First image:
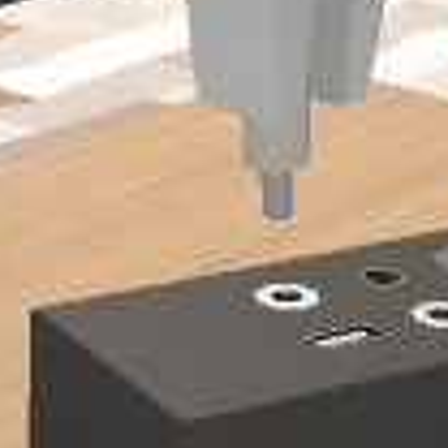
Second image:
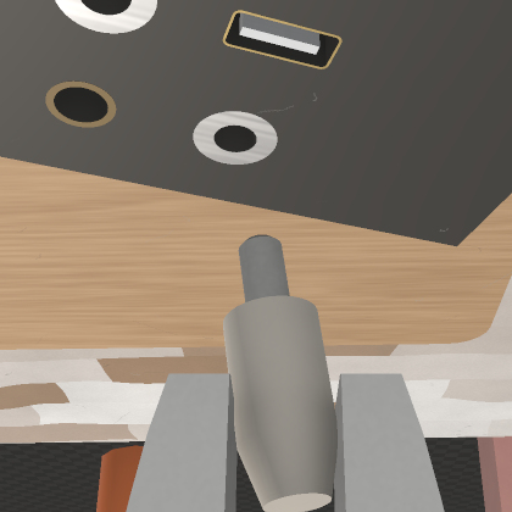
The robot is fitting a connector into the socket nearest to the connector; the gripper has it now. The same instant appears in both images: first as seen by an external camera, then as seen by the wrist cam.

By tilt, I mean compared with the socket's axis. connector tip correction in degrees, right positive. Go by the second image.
8
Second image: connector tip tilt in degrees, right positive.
-8
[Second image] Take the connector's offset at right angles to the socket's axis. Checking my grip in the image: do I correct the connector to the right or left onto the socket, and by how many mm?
Left, 3.5 mm
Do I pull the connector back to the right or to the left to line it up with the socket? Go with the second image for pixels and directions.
left
